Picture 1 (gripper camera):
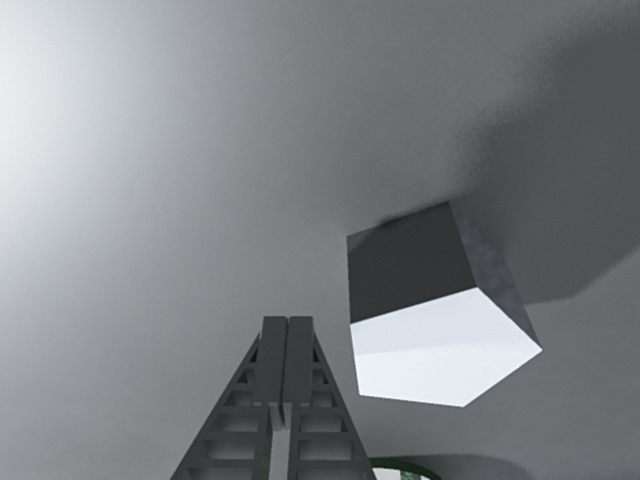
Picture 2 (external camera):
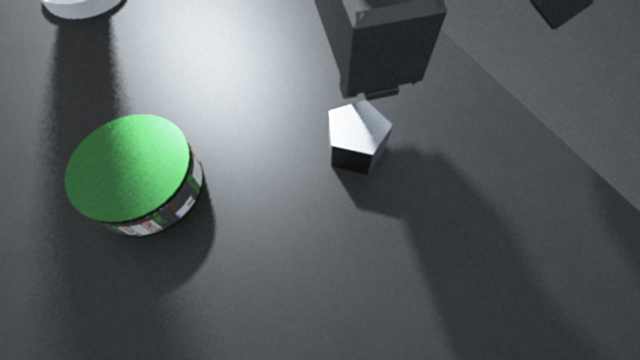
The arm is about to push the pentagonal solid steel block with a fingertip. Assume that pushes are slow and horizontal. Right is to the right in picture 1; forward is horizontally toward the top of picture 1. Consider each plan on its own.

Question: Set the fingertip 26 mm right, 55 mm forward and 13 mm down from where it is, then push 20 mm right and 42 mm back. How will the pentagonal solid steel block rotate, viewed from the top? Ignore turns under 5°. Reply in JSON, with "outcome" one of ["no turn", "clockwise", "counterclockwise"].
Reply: {"outcome": "clockwise"}

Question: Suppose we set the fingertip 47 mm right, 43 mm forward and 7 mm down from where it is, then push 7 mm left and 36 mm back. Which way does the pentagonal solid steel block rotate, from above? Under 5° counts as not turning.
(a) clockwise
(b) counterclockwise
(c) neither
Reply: c

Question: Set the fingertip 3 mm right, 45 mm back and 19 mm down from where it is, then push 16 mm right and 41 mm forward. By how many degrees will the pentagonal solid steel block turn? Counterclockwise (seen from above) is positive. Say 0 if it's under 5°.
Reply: -19

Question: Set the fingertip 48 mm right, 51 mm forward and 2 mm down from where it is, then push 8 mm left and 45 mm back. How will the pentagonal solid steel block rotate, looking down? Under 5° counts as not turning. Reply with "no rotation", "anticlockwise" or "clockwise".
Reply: no rotation

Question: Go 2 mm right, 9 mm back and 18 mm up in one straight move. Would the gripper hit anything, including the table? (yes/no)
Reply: no

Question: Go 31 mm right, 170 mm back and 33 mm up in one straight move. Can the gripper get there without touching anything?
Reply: Yes

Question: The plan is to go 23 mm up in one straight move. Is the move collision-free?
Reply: Yes

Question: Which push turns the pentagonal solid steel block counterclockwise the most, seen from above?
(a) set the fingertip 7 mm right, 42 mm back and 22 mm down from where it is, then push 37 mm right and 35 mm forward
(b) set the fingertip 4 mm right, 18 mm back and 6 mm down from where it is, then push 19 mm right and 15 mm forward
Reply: (a)
